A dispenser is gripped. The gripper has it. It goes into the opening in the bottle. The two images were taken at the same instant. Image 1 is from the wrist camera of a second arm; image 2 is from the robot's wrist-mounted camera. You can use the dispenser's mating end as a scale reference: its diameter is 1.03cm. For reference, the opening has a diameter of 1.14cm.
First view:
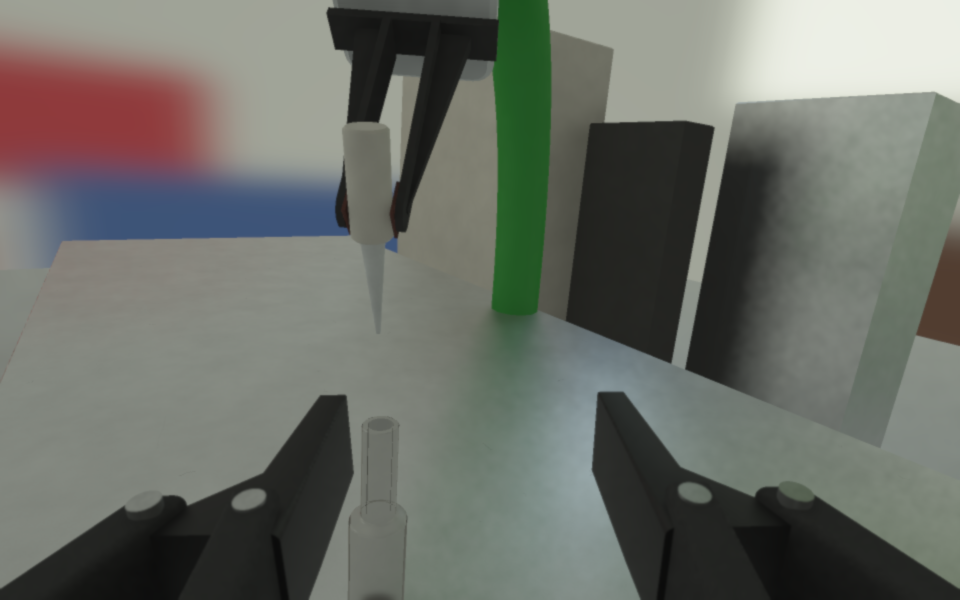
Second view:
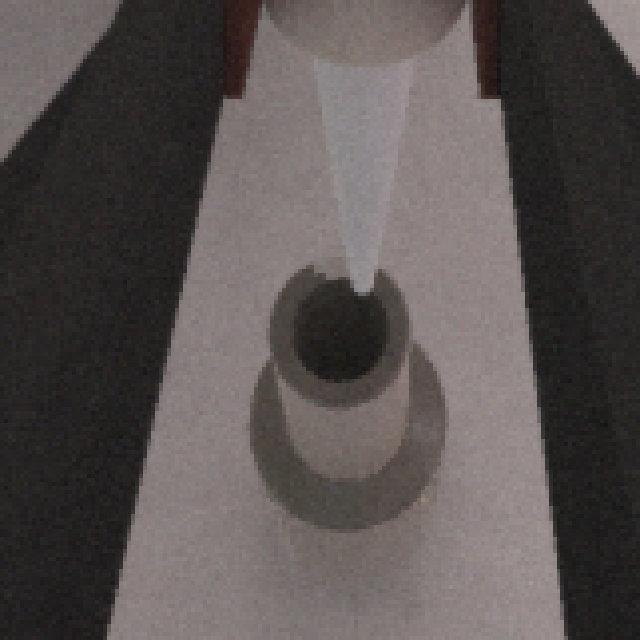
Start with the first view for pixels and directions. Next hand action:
Tilt the dispenser's top 4 degrees to the right and 14 degrees away from the viewer, pivoting on its tip. Move the dispenser 2.0 mm to the right and 6.1 mm toward the viewer. Then guide it straight in.
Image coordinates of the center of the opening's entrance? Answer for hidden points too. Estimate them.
(380, 424)
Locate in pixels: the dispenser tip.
(378, 332)
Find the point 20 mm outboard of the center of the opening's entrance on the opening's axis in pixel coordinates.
(381, 384)
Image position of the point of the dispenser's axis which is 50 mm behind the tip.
(371, 227)
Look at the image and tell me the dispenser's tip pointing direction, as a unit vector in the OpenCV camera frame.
[-0.05, 0.87, 0.50]
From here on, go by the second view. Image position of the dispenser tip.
(362, 284)
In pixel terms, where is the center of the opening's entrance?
(340, 329)
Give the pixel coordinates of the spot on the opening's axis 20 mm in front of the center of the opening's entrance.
(335, 284)
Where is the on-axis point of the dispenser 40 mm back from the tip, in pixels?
(364, 29)
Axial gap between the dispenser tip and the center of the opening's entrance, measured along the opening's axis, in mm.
41.9 mm
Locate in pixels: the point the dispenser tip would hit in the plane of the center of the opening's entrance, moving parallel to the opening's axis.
(366, 381)
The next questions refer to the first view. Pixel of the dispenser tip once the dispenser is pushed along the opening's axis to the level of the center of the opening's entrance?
(376, 418)
